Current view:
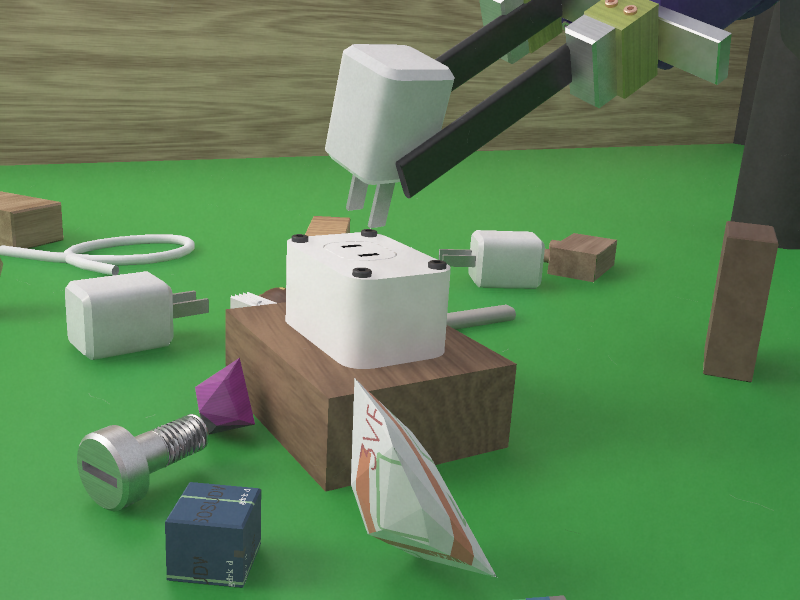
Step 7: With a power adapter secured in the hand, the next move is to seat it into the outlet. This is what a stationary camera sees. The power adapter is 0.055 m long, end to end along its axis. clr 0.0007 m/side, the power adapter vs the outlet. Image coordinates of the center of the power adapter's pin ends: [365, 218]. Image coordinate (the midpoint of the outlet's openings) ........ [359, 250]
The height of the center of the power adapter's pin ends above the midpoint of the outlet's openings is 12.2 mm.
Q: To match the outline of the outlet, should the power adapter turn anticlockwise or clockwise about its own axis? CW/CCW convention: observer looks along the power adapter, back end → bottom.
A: clockwise

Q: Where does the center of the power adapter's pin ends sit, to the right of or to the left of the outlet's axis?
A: right

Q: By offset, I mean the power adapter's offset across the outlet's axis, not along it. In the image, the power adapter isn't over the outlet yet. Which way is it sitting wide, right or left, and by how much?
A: Right, 1 mm

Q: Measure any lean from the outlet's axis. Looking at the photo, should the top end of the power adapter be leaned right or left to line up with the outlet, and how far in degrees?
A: Left, 9°

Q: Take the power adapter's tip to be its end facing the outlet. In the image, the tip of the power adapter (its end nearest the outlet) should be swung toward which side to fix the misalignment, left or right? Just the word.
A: right

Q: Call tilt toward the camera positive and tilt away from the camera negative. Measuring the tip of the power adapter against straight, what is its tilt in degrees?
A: -13°

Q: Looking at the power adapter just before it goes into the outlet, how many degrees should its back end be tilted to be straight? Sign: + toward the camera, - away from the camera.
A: -13°

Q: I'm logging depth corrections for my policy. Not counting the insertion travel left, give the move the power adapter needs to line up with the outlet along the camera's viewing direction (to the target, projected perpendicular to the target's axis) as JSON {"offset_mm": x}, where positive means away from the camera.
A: {"offset_mm": 4}

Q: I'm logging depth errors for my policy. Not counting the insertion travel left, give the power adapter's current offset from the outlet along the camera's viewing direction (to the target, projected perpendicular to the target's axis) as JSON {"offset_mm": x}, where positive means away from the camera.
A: {"offset_mm": -4}

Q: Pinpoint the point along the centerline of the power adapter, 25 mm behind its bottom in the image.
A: [380, 149]

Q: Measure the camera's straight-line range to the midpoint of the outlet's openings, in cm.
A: 29.4 cm

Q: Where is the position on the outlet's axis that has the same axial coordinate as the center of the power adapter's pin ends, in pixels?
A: [361, 215]

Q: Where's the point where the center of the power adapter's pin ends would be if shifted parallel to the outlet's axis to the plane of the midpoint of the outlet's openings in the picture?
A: [363, 253]
